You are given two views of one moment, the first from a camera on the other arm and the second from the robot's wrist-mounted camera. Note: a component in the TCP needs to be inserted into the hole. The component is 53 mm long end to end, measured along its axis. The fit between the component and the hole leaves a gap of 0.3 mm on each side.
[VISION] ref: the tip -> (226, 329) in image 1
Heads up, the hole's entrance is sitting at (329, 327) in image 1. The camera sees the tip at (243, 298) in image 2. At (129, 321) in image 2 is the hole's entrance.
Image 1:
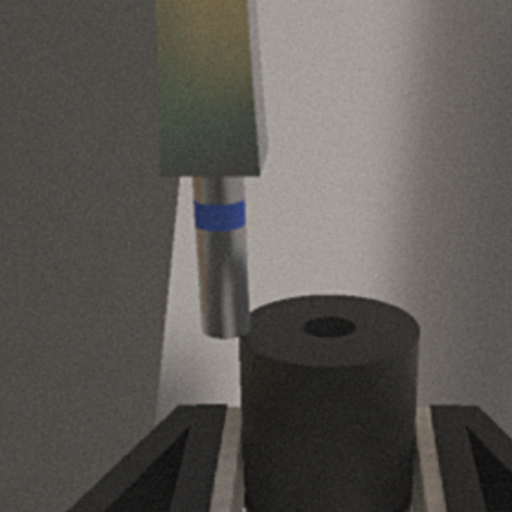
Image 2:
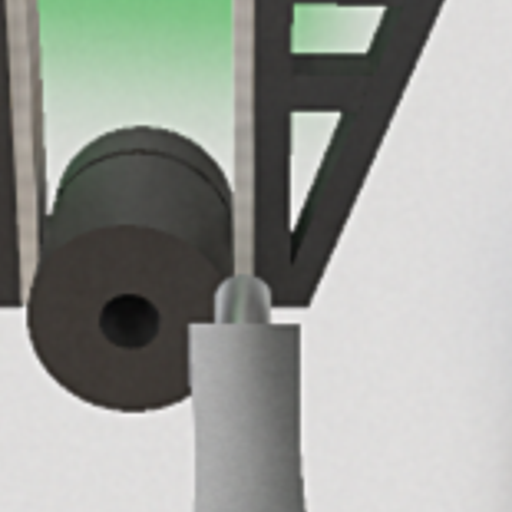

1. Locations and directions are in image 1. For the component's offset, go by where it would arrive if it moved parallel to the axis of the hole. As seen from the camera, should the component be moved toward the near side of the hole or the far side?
far
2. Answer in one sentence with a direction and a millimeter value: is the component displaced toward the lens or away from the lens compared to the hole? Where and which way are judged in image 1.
It is displaced 1.8 mm toward the lens.
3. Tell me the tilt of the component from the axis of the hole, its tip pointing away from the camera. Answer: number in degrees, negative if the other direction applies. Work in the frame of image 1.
0
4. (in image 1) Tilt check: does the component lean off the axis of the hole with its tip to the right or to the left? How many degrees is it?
right, 1°
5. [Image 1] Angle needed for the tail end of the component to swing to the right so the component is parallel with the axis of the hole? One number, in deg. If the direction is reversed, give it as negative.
+1
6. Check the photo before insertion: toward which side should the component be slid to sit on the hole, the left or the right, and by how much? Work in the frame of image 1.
The right, 8.9 mm
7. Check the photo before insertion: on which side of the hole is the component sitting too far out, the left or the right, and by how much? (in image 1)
The left, 8.9 mm
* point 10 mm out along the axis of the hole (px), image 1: (329, 217)
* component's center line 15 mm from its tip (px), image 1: (216, 155)
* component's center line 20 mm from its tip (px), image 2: (246, 423)
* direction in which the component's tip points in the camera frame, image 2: [-0.02, -0.50, 0.87]
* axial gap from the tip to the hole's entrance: 0.7 mm
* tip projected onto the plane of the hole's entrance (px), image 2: (243, 294)
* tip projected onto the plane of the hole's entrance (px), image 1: (226, 337)
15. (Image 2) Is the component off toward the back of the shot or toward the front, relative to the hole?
Toward the front
